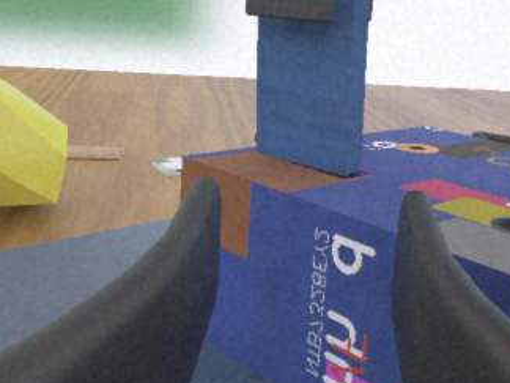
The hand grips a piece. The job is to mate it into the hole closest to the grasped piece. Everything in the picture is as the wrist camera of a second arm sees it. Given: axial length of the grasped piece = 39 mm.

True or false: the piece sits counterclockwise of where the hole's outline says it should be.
True.

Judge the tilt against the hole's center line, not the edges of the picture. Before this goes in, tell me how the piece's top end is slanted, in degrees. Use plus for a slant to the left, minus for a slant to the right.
+2°

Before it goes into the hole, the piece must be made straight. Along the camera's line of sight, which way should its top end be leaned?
Away from the camera

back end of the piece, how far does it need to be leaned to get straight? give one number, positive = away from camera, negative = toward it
+9°

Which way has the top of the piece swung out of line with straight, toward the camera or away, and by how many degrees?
Toward the camera, 9°

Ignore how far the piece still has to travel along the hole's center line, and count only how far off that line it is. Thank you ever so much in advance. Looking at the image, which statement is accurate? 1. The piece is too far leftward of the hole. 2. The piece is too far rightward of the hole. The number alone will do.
1

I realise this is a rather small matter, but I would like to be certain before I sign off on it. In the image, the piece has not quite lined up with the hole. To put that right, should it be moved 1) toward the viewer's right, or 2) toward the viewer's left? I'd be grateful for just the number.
1
